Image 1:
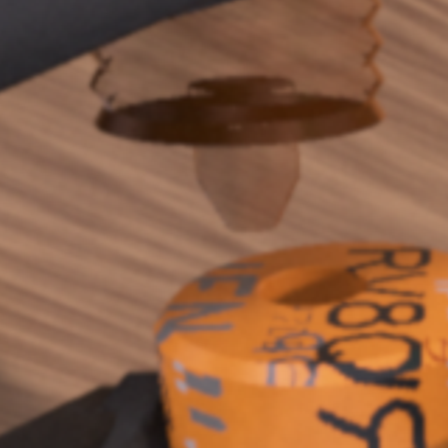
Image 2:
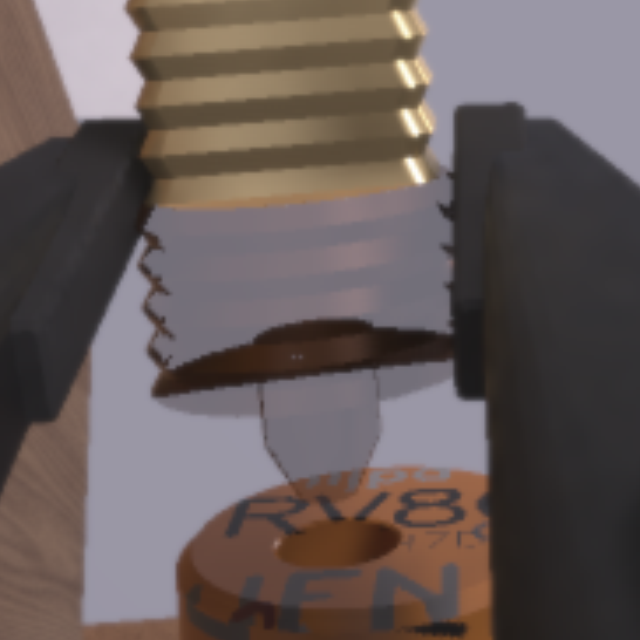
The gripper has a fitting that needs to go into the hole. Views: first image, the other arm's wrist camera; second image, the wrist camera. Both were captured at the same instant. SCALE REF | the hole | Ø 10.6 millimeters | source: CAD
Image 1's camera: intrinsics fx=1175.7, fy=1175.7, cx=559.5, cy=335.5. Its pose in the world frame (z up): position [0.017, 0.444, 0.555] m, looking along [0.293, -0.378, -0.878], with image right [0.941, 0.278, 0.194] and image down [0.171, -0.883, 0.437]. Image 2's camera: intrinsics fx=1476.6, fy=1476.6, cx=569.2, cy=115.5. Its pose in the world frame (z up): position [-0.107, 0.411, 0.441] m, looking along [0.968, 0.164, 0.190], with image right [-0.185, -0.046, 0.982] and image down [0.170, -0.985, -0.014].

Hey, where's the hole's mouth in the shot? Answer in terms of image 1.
(314, 285)
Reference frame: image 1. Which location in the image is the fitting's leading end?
(252, 226)
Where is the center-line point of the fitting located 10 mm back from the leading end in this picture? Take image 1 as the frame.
(244, 123)
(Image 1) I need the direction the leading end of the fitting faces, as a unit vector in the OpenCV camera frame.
[-0.02, 0.93, 0.37]
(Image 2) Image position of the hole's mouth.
(337, 541)
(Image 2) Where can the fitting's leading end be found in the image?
(328, 493)
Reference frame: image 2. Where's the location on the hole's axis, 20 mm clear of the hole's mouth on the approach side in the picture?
(325, 317)
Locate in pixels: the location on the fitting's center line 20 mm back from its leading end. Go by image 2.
(306, 257)
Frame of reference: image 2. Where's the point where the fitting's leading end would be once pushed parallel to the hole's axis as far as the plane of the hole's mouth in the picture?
(332, 567)
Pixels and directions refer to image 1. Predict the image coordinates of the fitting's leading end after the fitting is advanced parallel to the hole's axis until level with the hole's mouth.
(259, 287)
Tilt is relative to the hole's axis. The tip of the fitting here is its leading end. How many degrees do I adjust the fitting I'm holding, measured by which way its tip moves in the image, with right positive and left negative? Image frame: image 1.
2°
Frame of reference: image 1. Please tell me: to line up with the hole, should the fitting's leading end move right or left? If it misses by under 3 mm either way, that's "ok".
right
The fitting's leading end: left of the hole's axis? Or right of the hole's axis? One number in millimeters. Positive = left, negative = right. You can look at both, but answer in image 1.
+5.3
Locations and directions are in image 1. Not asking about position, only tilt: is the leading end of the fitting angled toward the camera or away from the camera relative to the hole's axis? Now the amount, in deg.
2° toward
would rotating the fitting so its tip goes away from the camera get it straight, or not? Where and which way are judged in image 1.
yes
